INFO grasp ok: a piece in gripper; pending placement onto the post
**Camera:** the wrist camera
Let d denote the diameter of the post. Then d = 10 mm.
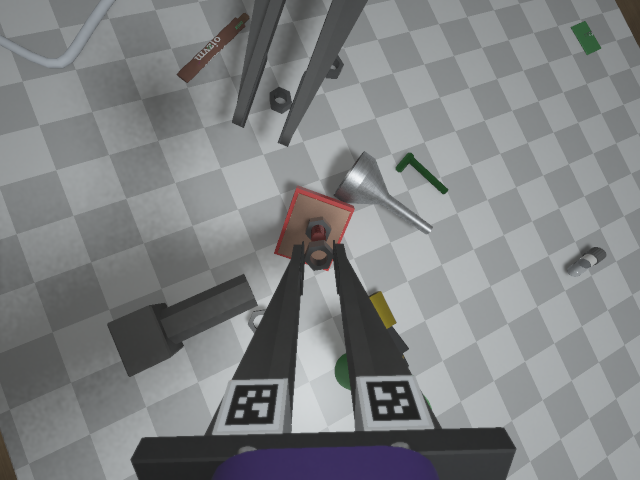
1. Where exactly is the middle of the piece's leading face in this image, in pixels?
(318, 252)
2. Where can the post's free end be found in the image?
(318, 239)
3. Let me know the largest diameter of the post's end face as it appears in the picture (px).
15
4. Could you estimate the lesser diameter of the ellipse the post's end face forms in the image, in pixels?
14
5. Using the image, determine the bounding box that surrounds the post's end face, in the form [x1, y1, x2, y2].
[311, 232, 325, 246]
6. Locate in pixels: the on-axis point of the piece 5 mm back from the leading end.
(318, 255)
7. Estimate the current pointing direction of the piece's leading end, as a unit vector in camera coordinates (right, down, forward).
[-0.01, -0.39, 0.92]
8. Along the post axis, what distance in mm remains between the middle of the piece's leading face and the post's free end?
7.9 mm
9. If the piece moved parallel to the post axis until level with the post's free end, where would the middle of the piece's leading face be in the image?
(318, 247)
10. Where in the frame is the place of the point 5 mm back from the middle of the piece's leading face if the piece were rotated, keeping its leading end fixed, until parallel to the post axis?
(318, 255)
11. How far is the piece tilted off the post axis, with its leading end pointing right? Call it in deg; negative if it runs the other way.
0.1
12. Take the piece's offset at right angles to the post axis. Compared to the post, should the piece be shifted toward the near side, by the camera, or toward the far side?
Toward the near side, 5.4 mm.
